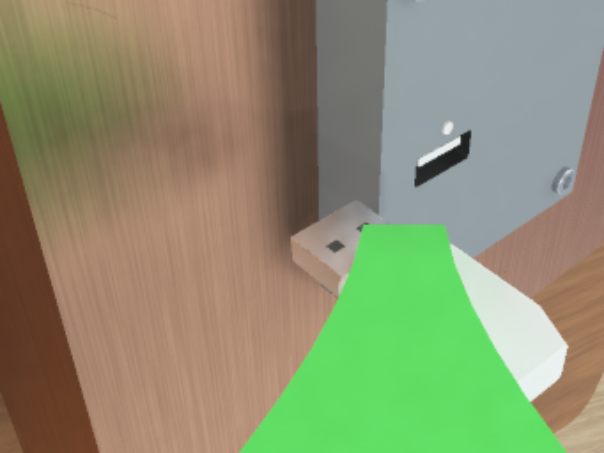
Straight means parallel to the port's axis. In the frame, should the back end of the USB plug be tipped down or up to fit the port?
up
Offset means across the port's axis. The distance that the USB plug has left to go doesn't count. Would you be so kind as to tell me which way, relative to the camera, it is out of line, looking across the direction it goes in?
Toward the camera
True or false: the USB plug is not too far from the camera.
True
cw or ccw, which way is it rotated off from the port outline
ccw
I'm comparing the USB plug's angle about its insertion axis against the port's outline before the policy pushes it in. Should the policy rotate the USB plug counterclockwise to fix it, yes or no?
No.
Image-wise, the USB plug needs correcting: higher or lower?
Higher
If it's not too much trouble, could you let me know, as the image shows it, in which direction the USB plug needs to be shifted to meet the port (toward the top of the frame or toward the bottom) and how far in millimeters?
Toward the top of the frame, 17.6 mm
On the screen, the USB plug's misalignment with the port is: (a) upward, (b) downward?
(b) downward
